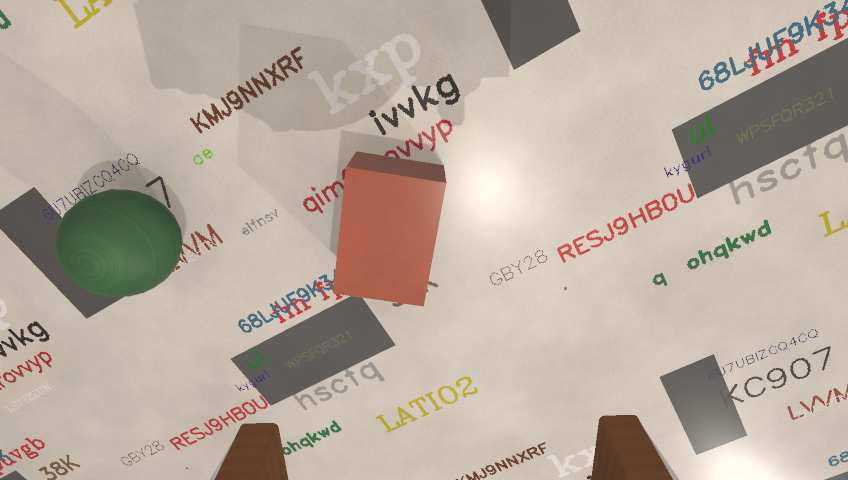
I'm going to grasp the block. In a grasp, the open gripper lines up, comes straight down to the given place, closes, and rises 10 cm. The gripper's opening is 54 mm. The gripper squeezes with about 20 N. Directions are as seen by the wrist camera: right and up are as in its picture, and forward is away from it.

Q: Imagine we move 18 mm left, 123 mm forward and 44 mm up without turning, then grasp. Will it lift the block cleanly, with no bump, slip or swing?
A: Yes.

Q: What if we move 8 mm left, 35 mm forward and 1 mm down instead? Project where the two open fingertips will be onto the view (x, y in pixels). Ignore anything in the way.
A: [294, 398] and [510, 393]

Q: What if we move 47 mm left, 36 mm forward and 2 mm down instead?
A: [141, 403] and [355, 398]
